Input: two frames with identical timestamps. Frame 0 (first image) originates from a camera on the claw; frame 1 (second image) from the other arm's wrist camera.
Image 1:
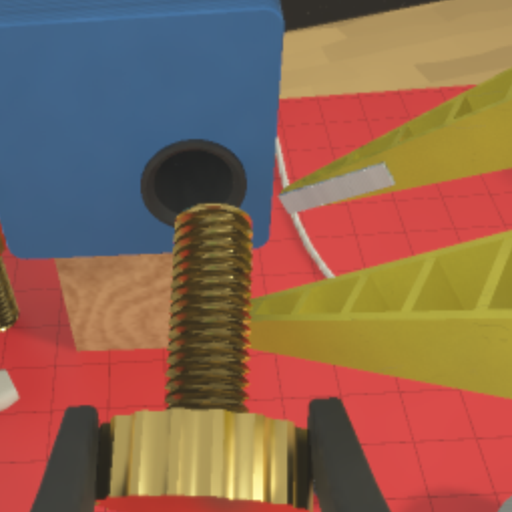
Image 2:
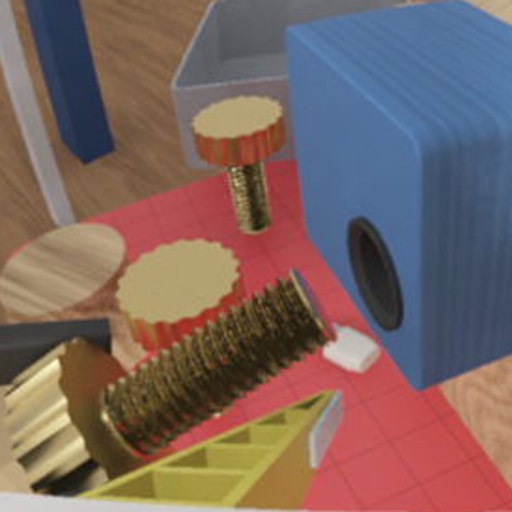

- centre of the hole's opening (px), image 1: [193, 189]
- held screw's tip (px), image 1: [213, 221]
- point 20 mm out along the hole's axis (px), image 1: [195, 240]
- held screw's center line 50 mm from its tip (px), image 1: [205, 417]
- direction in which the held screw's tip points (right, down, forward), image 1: [0.06, -0.95, 0.29]
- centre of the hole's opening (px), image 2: [370, 275]
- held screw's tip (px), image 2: [316, 303]
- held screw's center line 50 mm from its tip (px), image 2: [137, 416]
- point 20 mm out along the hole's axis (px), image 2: [290, 303]
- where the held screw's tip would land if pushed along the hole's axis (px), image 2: [378, 282]
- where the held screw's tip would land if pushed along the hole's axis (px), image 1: [211, 183]
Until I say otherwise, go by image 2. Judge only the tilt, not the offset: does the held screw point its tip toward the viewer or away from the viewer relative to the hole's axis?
toward
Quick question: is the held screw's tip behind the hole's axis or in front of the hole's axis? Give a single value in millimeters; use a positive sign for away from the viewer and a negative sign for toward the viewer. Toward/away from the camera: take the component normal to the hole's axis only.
-5
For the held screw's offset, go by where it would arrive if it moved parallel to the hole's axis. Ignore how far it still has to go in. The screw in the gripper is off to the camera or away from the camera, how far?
To the camera, 5 mm.
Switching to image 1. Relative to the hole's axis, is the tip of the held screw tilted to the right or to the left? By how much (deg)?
right, 5°
